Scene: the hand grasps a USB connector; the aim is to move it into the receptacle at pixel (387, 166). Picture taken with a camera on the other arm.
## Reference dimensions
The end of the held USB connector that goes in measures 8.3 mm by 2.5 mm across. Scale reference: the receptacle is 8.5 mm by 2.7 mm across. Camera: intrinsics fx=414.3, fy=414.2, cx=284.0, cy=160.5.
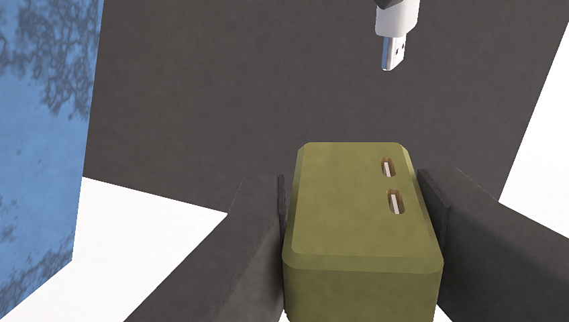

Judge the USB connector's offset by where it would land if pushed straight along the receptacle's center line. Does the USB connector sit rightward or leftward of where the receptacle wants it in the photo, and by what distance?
Leftward, 0.8 mm
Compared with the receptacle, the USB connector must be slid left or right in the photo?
Right
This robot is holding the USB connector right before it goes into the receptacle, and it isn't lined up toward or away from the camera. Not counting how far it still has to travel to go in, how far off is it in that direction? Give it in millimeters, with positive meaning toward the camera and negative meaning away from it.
-4.7 mm
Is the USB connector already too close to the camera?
No
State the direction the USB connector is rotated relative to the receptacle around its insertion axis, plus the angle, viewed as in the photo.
clockwise, 26°
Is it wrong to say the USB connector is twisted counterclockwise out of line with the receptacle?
Yes
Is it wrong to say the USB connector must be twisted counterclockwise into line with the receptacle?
No
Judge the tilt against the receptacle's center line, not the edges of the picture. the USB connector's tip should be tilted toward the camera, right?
yes
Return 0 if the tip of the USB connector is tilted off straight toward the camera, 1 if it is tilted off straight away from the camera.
1
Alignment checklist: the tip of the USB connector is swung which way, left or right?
left
